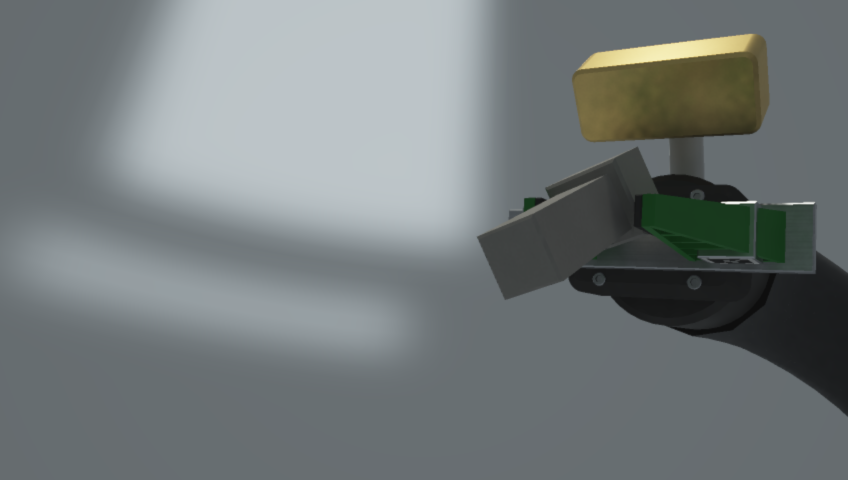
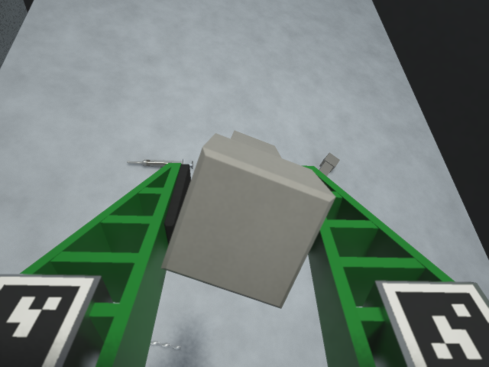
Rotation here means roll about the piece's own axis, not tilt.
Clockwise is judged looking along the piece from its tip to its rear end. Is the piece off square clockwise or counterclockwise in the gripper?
counterclockwise

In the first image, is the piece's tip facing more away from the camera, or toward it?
toward

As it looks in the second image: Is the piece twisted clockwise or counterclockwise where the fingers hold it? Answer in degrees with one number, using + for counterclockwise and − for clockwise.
-19

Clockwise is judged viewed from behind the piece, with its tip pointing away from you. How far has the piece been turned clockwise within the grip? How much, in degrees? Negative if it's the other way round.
19

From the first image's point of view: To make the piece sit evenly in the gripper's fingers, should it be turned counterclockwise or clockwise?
clockwise
